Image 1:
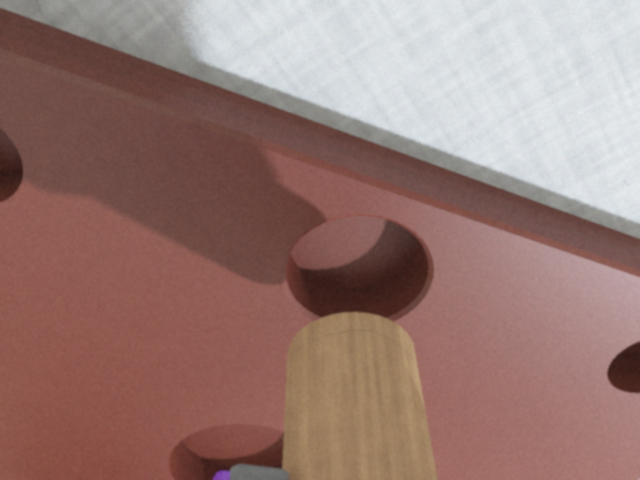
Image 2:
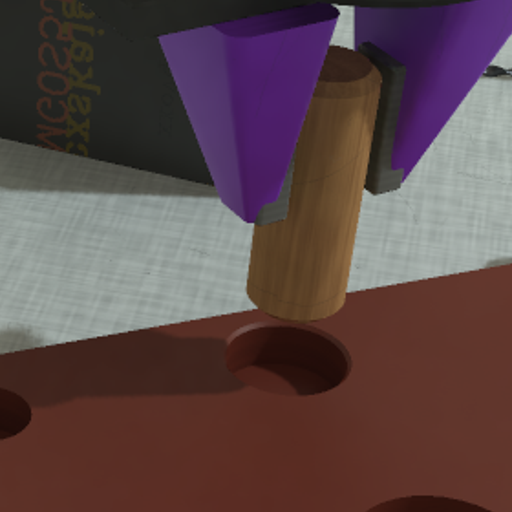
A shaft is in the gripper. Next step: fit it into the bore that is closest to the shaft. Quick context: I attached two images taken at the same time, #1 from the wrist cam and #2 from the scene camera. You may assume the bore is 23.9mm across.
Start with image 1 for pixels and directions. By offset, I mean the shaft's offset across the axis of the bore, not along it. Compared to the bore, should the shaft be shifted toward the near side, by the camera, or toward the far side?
Toward the near side, 1.1 mm.
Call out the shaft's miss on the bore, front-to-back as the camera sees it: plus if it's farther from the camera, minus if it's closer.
+1.1 mm
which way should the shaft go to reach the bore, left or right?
right
